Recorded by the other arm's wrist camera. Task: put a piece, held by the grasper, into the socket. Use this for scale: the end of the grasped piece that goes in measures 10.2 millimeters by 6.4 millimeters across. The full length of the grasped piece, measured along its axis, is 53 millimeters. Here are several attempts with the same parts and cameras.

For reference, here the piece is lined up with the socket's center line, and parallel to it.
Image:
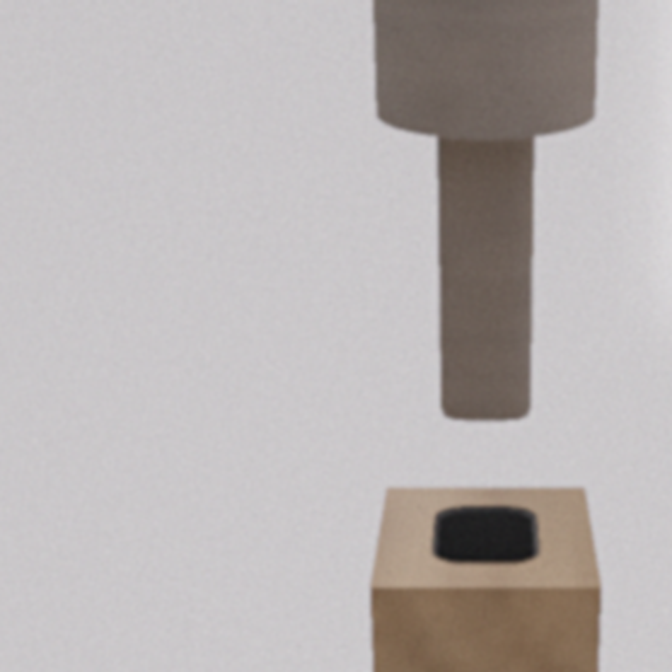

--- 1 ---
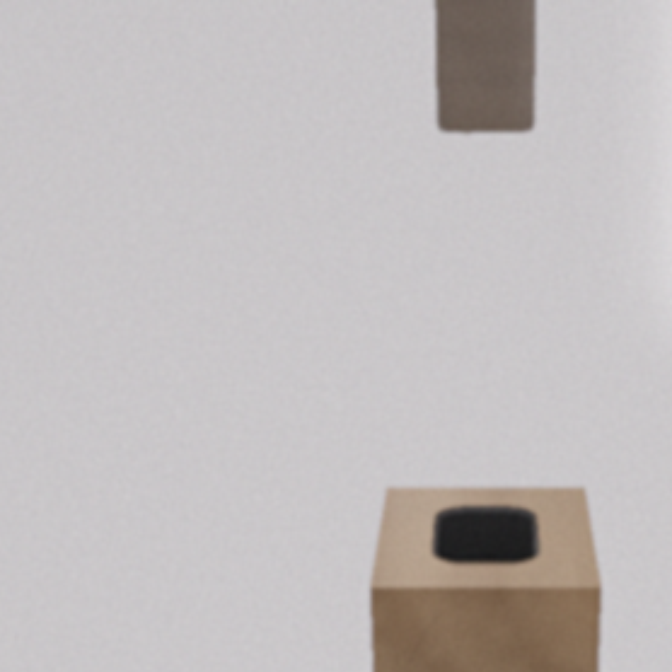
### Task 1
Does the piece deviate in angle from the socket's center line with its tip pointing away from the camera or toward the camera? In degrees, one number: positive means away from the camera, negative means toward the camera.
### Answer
0

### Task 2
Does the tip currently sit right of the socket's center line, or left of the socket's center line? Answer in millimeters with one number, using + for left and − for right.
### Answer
0

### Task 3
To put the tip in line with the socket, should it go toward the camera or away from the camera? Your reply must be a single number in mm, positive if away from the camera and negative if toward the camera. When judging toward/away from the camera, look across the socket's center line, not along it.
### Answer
0

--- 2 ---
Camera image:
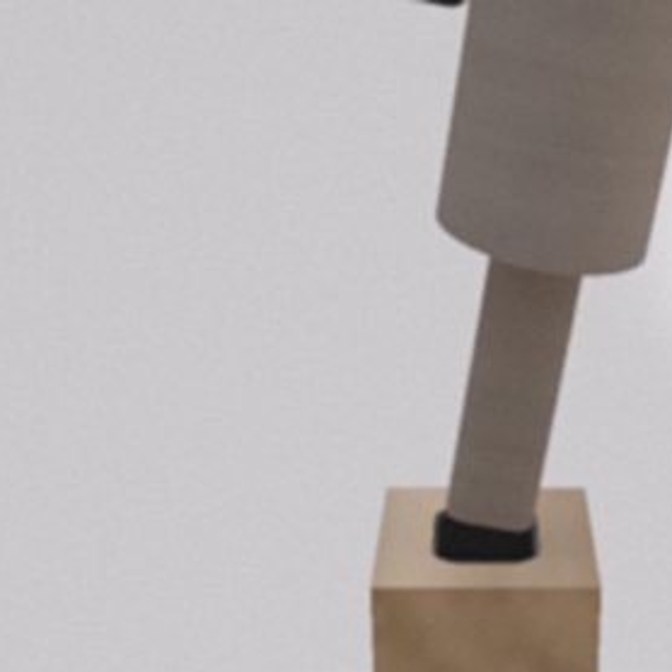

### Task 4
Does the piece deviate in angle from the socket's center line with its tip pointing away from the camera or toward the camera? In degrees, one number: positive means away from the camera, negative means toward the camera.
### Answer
0

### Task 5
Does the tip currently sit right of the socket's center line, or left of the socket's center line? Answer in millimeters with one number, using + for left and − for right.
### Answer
0

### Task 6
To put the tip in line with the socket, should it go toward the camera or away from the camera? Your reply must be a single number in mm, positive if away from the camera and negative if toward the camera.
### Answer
2

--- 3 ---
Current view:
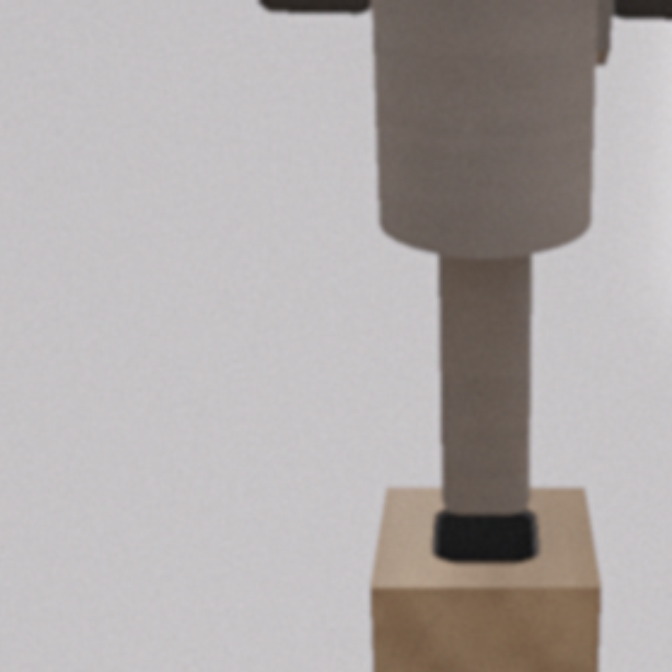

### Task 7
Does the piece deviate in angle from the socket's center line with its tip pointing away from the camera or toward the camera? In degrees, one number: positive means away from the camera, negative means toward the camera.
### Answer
0

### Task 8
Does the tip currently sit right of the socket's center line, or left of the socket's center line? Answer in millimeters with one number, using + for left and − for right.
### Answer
0

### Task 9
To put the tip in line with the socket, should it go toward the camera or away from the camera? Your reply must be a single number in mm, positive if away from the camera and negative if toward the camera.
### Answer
0

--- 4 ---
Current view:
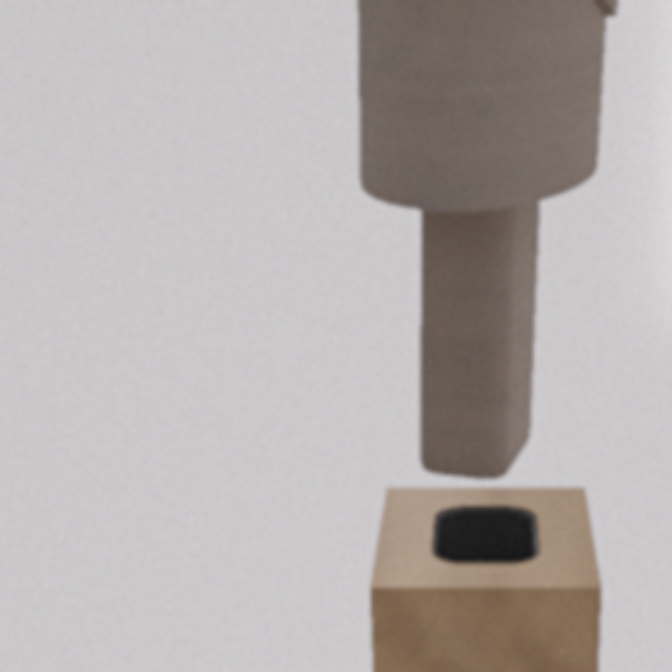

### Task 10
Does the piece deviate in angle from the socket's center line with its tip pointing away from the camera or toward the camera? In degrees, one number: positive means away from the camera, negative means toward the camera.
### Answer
2

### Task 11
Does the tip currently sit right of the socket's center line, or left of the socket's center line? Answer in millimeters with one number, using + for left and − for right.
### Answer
1

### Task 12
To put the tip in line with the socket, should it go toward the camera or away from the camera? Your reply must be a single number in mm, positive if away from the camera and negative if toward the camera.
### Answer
2

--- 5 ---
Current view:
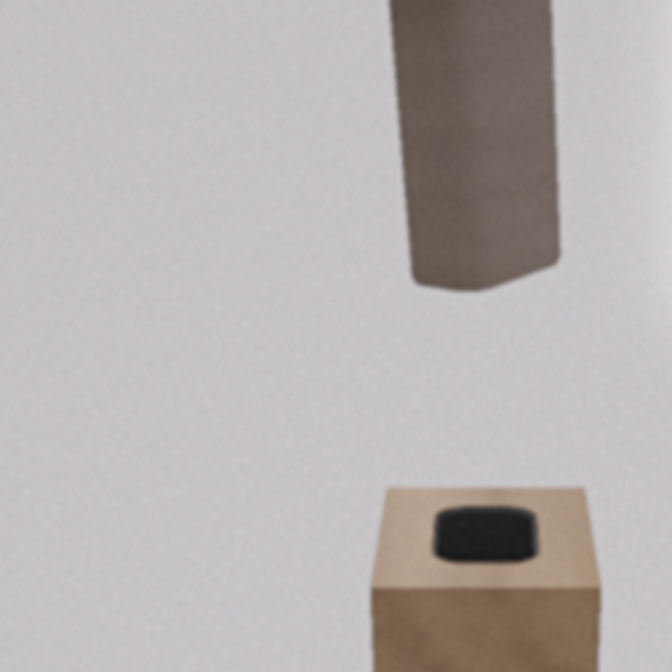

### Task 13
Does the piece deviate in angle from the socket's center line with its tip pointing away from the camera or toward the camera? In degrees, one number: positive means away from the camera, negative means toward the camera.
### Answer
1

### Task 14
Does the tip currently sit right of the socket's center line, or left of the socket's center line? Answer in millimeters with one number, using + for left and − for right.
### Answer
0

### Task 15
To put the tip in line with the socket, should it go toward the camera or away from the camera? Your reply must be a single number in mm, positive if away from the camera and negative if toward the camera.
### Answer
5

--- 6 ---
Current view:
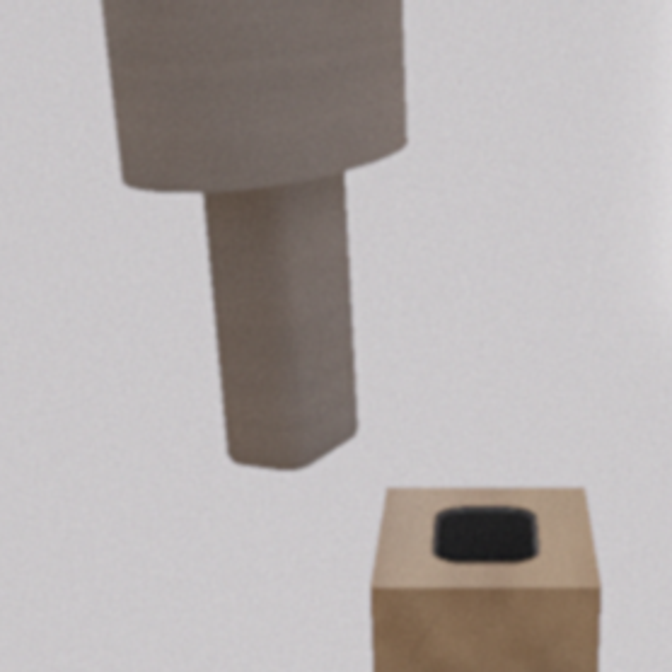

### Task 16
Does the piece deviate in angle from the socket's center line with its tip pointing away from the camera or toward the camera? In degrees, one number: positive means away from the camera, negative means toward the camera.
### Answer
0

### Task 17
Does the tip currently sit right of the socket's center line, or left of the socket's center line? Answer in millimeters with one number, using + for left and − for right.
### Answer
14

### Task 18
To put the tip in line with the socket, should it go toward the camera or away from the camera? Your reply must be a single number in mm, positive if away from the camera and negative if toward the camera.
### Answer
2

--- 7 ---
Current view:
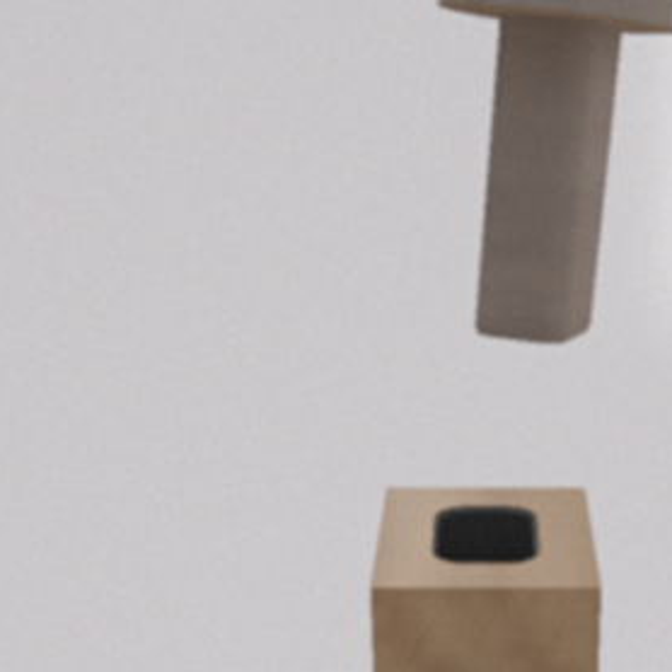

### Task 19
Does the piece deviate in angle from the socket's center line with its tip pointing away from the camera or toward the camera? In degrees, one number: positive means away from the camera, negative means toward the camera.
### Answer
-6

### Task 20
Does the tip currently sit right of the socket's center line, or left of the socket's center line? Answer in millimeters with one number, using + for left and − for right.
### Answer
-3

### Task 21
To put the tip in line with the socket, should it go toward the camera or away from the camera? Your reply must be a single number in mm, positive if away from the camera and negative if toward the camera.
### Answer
3
